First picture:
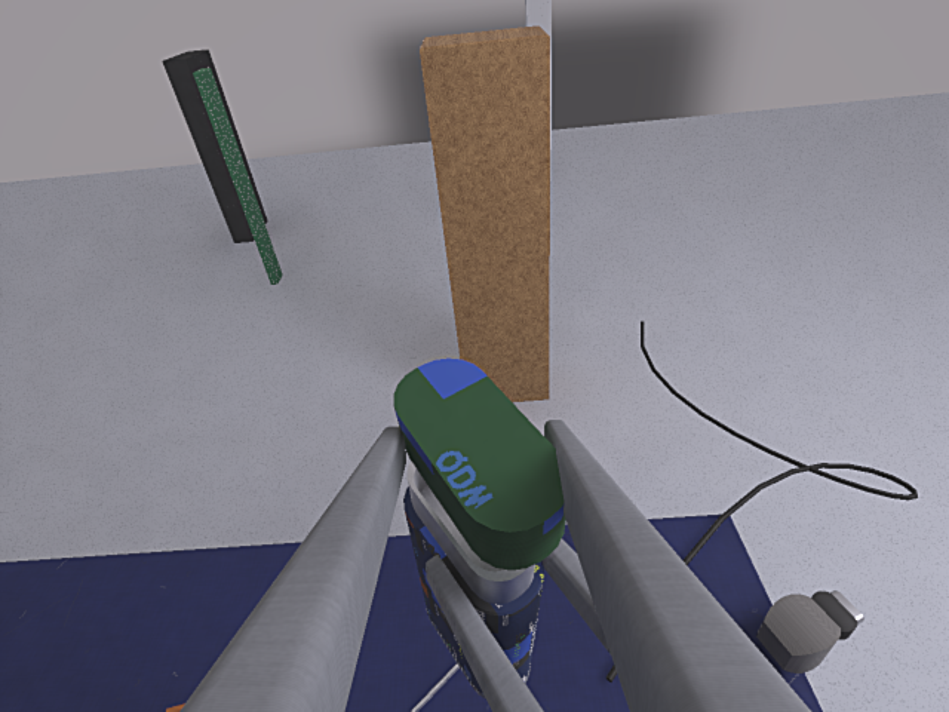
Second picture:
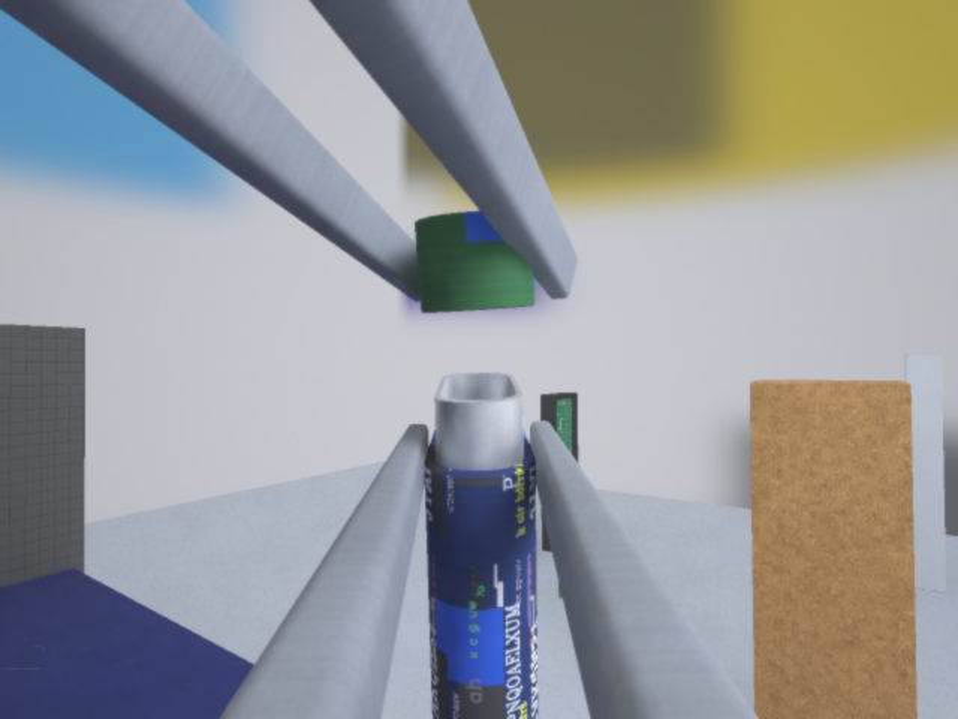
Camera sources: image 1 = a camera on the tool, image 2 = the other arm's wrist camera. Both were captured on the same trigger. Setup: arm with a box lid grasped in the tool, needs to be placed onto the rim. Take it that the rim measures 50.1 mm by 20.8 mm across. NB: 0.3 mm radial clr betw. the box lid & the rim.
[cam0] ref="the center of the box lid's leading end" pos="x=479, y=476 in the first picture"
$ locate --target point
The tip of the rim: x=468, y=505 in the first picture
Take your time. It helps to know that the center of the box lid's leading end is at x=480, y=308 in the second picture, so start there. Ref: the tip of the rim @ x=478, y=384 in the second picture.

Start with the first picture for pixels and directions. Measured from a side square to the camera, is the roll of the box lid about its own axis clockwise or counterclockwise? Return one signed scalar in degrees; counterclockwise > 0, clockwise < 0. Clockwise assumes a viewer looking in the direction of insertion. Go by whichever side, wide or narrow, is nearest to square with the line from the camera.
29
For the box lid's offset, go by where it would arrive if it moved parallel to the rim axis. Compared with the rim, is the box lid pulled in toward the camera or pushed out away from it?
Pulled in
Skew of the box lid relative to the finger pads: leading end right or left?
Right
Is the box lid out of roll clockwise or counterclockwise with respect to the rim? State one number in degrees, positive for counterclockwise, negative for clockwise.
-3
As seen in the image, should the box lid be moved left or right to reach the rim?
Left
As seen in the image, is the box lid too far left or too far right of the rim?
Too far right
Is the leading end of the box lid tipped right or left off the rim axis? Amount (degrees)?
Right, 2°
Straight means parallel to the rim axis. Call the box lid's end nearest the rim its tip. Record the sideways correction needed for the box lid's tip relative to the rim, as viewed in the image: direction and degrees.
Left, 2°
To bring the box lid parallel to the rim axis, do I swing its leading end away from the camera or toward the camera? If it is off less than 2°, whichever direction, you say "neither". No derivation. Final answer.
neither
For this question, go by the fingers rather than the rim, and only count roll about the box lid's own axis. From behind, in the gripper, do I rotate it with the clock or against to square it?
with
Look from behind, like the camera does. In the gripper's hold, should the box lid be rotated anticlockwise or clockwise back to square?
It should be rotated clockwise by 31 degrees.
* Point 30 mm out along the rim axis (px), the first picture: x=464, y=444
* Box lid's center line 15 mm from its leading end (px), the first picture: x=476, y=443
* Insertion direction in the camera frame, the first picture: [0.02, 0.72, 0.69]
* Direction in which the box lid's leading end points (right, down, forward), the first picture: [0.06, 0.70, 0.71]
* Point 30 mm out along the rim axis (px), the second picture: x=475, y=270
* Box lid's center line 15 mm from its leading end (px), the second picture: x=477, y=247
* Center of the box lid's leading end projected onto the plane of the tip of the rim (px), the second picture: x=482, y=387
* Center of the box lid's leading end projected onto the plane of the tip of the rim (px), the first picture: x=480, y=515
